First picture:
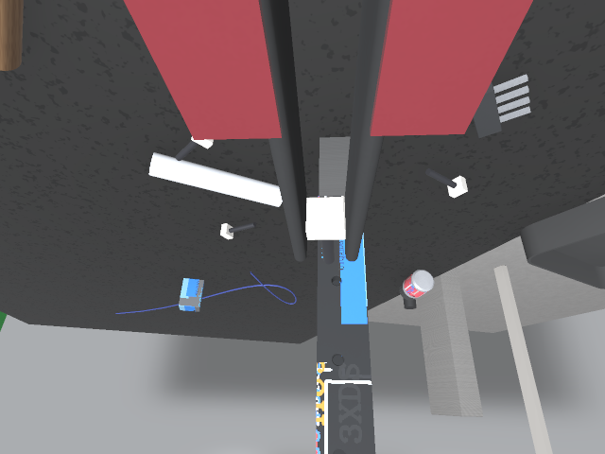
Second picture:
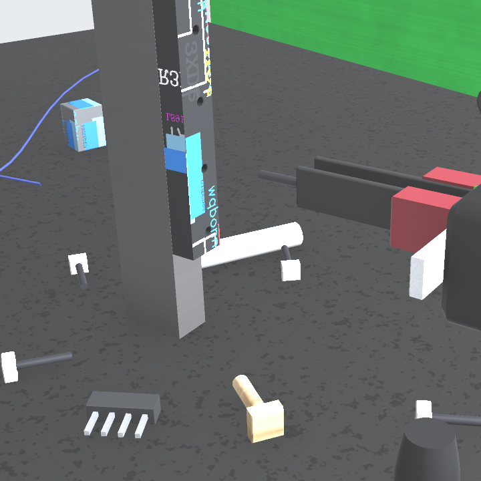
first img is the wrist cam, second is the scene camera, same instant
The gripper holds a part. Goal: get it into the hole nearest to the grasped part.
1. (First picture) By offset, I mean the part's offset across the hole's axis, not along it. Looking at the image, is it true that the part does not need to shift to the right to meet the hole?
No
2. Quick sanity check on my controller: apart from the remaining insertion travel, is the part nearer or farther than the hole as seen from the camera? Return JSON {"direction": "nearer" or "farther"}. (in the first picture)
{"direction": "nearer"}
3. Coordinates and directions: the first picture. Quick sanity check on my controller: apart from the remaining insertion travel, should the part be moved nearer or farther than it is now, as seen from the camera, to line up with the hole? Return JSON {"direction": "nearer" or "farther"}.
{"direction": "farther"}
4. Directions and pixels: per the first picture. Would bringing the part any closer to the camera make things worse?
Yes
